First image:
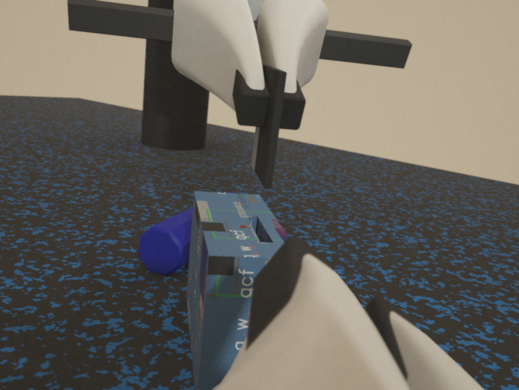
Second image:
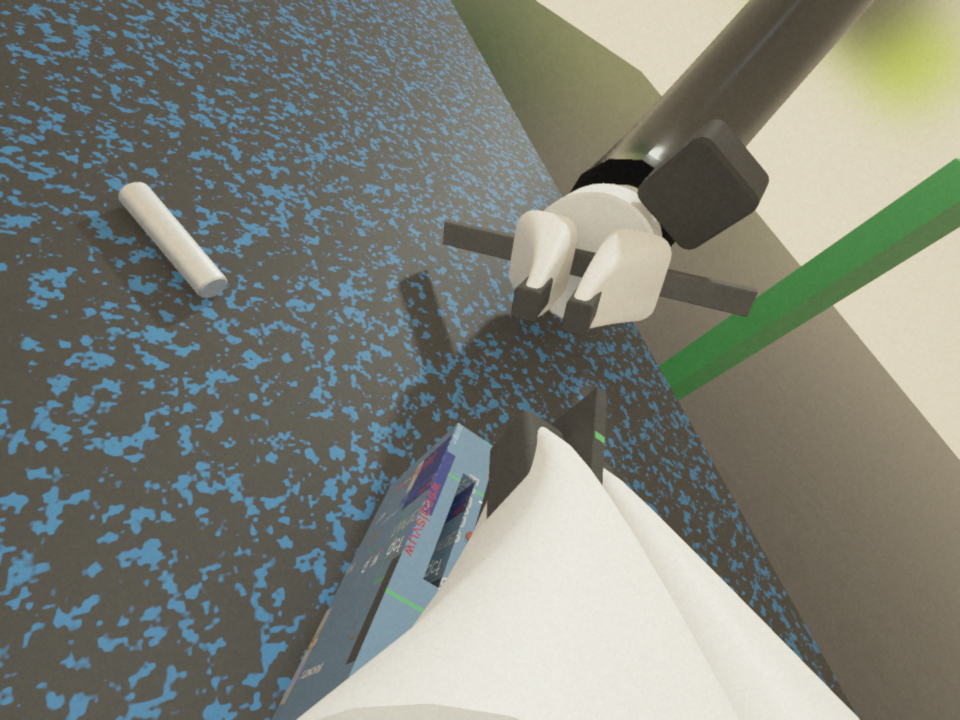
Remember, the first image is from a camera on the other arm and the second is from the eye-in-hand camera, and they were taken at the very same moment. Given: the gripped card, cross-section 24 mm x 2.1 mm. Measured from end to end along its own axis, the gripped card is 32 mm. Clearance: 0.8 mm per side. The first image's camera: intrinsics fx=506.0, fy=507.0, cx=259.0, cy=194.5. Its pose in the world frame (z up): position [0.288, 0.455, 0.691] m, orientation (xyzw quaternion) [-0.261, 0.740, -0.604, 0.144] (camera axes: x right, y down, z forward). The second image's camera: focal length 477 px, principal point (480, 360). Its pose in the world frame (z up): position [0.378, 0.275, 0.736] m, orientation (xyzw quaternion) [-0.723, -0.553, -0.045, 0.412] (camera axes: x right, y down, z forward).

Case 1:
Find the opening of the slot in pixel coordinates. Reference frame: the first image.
(258, 228)
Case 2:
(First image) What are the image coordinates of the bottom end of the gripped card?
(260, 176)
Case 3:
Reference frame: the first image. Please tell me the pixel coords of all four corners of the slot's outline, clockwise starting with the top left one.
(246, 215), (257, 216), (273, 242), (260, 242)
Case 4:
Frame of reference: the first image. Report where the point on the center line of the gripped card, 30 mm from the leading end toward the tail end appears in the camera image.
(273, 75)
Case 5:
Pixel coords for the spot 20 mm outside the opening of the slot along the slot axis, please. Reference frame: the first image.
(265, 161)
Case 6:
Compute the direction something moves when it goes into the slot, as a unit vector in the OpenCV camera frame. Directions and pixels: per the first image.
[-0.10, 0.97, 0.23]
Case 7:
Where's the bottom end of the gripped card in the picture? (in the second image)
(479, 528)
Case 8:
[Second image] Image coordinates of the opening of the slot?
(452, 525)
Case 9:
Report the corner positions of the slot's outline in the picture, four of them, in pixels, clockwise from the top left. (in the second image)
(463, 473), (475, 481), (438, 588), (423, 579)
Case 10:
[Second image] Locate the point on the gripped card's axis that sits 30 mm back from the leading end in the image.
(590, 449)
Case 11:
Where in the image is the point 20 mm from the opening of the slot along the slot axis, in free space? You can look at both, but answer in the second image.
(504, 490)
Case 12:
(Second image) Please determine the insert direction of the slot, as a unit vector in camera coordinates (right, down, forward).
[-0.52, 0.55, 0.66]
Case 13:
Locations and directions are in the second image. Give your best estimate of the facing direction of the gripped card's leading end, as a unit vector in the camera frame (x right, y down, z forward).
[-0.54, 0.59, 0.60]
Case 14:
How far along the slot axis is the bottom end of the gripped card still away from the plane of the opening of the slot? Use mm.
14 mm
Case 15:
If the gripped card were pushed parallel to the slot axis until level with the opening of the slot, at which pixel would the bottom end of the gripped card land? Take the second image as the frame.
(442, 550)
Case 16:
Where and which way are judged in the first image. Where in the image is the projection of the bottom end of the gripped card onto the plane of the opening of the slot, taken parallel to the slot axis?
(255, 222)
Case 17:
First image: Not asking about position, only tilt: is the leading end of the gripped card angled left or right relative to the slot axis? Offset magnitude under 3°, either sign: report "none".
none
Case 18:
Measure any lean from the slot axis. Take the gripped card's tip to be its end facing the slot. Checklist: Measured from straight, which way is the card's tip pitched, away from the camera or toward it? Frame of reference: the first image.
The tip is pitched 4° away from the camera.
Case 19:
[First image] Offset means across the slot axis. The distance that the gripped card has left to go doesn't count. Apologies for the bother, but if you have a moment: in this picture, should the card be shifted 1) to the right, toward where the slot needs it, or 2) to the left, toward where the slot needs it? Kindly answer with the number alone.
1
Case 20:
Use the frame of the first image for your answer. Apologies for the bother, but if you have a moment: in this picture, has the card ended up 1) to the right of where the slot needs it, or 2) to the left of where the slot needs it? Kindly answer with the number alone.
2
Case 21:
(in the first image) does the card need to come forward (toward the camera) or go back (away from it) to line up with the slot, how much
forward, 6 mm
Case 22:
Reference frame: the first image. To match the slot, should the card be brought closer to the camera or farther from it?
Closer
